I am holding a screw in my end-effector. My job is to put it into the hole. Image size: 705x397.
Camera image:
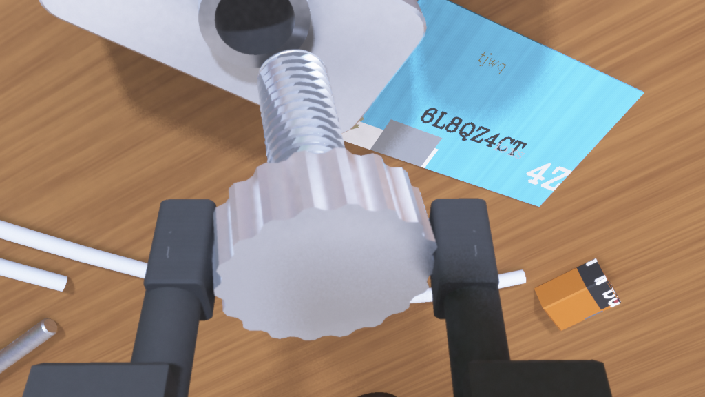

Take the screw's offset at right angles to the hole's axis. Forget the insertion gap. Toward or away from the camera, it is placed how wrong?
Too far away from the camera

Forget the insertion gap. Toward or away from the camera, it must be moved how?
Toward the camera

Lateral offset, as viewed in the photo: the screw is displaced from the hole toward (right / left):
Right

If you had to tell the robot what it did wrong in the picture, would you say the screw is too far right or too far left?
I'd say it's too far right.

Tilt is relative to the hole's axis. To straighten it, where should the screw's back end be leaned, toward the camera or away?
It should be leaned toward the camera.

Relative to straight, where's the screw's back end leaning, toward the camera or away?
It's leaning away from the camera.
